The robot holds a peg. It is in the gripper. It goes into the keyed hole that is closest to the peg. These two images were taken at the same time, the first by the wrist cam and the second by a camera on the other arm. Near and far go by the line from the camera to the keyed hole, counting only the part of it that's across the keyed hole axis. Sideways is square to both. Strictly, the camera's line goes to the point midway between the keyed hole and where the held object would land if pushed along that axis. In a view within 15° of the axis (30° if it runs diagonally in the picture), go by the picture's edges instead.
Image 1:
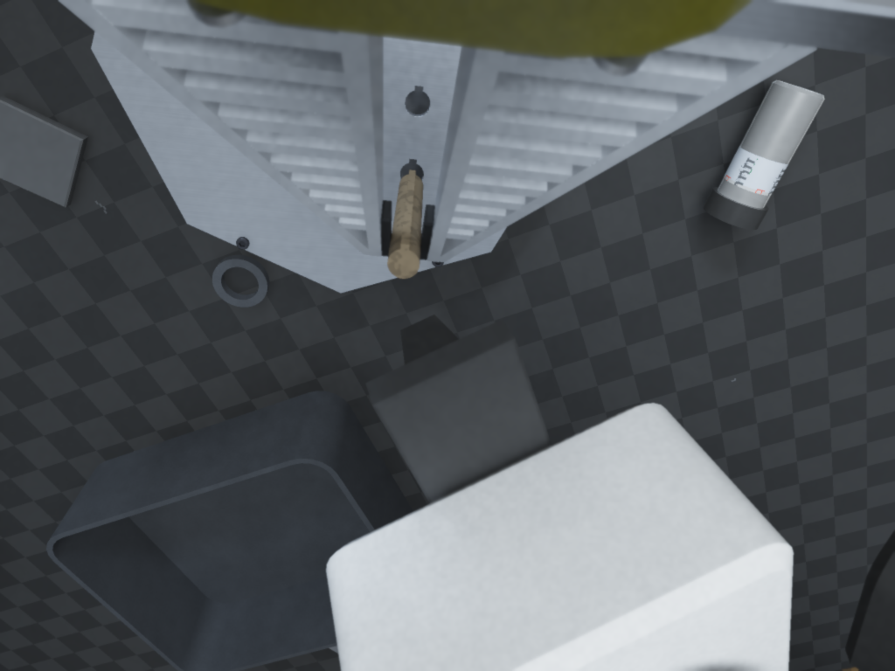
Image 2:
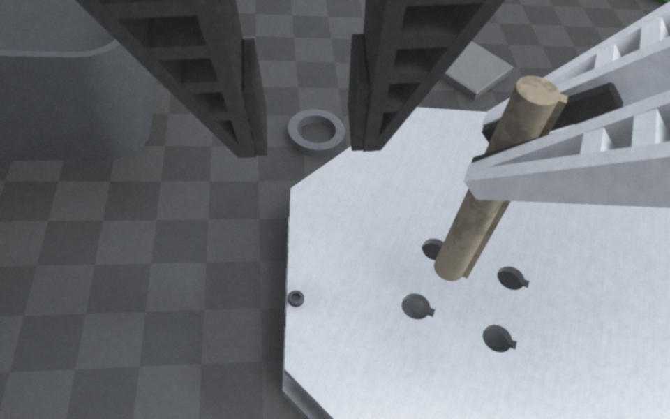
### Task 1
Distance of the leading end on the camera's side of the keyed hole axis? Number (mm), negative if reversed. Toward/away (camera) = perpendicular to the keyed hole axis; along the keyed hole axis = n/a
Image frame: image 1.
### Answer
3.4

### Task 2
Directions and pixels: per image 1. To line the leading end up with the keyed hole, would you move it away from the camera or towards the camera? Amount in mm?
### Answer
Away, 3.4 mm

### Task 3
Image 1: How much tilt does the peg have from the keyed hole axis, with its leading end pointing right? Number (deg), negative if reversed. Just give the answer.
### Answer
0

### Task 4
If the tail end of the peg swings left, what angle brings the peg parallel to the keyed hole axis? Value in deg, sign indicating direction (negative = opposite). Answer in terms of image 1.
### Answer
0
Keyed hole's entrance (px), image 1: (411, 174)
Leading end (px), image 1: (411, 186)
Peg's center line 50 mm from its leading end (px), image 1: (404, 253)
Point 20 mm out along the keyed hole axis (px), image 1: (410, 194)
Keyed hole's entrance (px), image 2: (415, 306)
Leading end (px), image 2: (448, 268)
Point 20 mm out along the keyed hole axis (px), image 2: (433, 267)
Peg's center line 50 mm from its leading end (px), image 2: (525, 116)
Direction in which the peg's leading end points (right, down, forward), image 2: [-0.11, 0.61, 0.79]
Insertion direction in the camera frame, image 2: [-0.10, 0.60, 0.79]
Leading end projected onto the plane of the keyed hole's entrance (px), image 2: (427, 310)
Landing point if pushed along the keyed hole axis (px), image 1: (412, 164)
